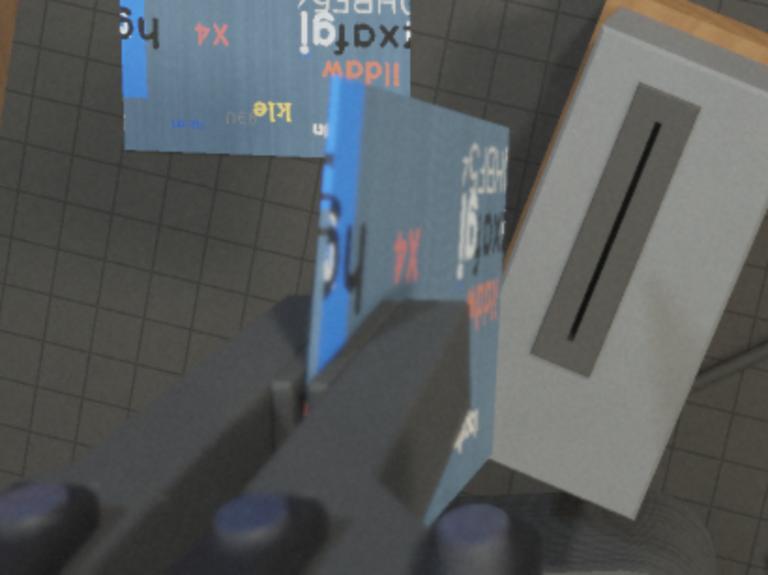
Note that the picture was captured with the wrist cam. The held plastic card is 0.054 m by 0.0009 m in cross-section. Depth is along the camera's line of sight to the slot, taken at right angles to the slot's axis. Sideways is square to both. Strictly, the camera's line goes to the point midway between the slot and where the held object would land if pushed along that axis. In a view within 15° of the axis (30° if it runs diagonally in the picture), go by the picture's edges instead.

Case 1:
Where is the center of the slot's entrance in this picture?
(613, 233)
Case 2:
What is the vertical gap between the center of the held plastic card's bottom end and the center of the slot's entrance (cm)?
5.67 cm
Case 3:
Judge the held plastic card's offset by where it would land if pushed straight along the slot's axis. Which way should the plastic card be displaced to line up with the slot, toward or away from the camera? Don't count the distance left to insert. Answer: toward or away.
away
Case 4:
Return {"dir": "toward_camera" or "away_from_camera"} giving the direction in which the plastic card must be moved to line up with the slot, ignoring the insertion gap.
{"dir": "away_from_camera"}
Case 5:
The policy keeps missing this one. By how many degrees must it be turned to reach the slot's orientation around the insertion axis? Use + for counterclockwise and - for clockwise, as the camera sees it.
-21°
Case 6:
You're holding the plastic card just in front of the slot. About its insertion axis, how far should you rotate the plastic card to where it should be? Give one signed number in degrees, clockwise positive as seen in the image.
+21°
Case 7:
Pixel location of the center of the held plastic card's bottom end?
(498, 286)
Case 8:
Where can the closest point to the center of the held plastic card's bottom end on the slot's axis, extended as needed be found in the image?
(571, 339)
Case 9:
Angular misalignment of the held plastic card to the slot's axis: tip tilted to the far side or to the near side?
Far side
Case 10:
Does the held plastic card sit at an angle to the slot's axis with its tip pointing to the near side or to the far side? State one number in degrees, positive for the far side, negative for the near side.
15
